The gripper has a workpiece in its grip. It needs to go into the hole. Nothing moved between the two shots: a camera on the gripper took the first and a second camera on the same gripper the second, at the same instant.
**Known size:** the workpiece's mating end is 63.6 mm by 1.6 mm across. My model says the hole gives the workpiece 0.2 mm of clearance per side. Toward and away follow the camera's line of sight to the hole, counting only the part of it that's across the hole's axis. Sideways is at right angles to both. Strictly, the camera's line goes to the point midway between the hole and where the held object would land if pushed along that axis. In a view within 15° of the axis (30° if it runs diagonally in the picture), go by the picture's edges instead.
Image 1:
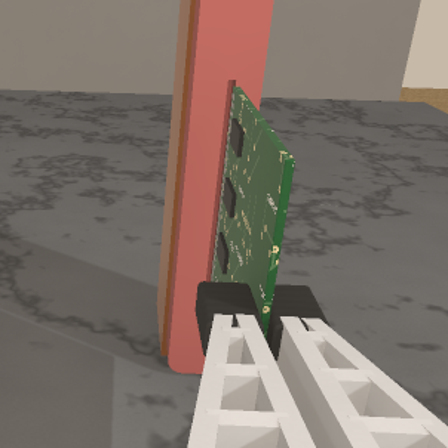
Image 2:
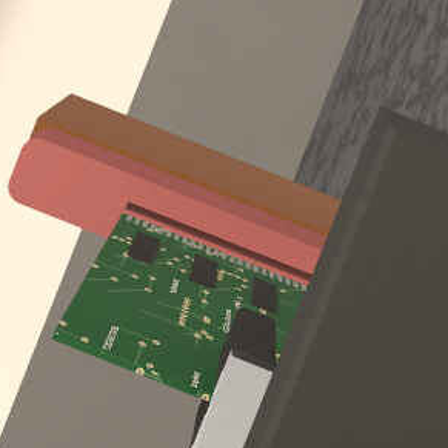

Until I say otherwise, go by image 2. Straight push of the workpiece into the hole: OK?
Yes. It's lined up and straight, so guide it straight in.
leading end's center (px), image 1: [221, 212]
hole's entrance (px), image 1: [218, 202]
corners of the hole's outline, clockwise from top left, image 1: [227, 82], [235, 83], [210, 305], [203, 305]
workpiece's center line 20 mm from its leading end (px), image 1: [232, 242]
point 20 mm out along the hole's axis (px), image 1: [227, 230]
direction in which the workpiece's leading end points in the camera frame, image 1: [0.04, -0.45, 0.89]
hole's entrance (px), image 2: [247, 253]
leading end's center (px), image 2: [246, 264]
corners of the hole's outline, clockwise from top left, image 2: [130, 202], [367, 296], [364, 303], [128, 210]
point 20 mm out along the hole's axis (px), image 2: [244, 285]
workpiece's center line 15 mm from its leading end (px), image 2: [243, 290]
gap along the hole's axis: 7.6 mm
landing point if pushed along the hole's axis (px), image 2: [247, 253]
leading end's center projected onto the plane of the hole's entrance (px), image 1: [218, 202]
